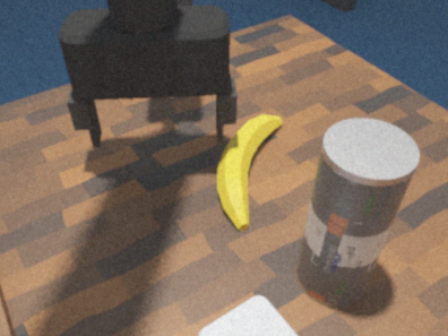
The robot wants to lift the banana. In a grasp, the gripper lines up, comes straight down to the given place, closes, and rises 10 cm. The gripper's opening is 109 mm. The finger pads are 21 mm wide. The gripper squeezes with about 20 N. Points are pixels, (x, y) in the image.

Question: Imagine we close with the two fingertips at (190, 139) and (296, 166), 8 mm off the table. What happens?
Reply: It's held firmly, and lifts cleanly.
